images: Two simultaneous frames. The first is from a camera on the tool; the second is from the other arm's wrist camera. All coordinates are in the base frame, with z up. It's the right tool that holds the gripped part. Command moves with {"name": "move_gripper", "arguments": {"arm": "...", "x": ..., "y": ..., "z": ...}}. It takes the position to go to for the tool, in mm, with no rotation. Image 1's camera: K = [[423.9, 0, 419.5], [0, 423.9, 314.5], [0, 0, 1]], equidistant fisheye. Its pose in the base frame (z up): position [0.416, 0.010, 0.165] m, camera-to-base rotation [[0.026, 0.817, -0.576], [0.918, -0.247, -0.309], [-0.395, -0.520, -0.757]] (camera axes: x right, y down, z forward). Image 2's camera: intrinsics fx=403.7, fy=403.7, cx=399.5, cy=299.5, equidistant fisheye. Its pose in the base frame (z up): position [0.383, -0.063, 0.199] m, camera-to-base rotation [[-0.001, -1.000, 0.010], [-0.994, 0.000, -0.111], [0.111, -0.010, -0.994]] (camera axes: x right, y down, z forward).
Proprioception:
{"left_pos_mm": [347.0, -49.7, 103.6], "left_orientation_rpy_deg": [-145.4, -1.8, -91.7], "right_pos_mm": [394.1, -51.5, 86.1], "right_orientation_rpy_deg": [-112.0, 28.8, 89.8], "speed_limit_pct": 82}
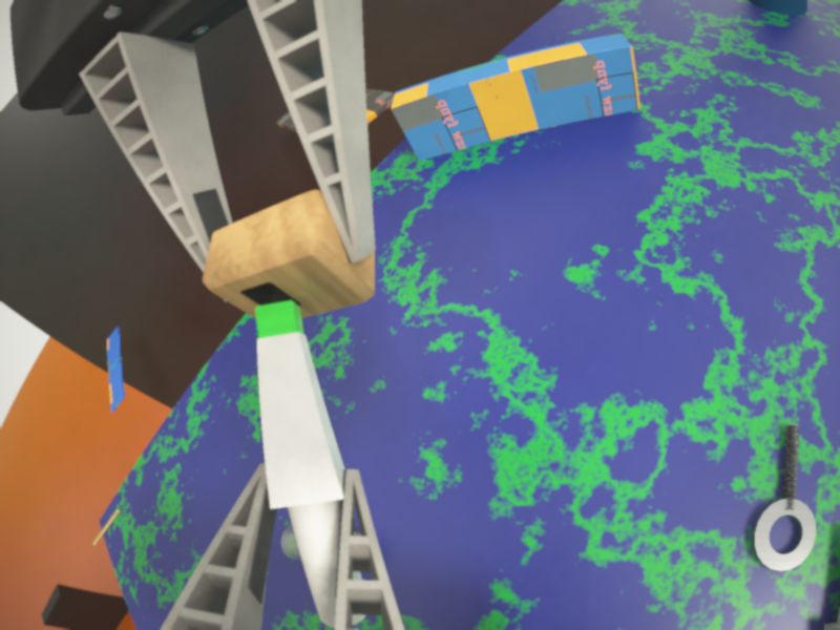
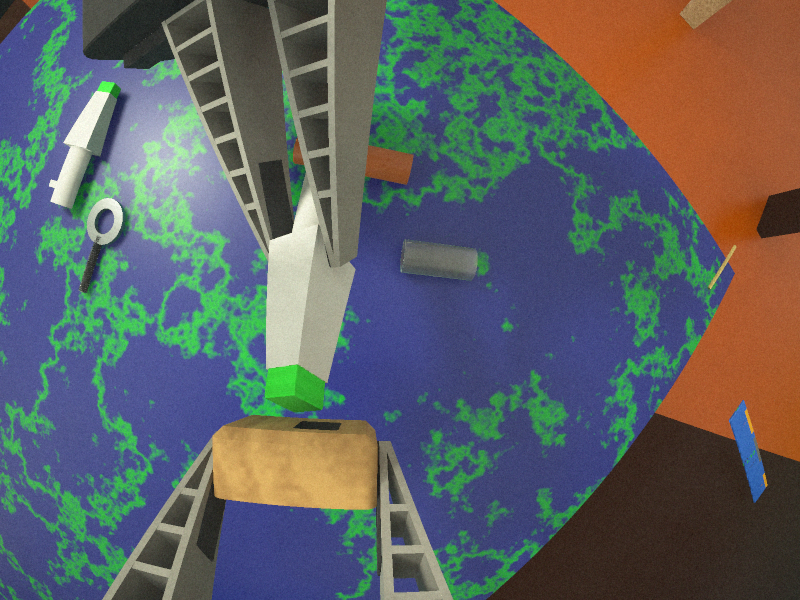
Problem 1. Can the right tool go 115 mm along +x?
{"name": "move_gripper", "arguments": {"arm": "right", "x": 509.1, "y": -51.5, "z": 86.1}}
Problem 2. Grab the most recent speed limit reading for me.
82%
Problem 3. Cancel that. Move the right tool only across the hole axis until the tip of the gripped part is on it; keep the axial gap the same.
{"name": "move_gripper", "arguments": {"arm": "right", "x": 393.4, "y": -57.0, "z": 83.2}}
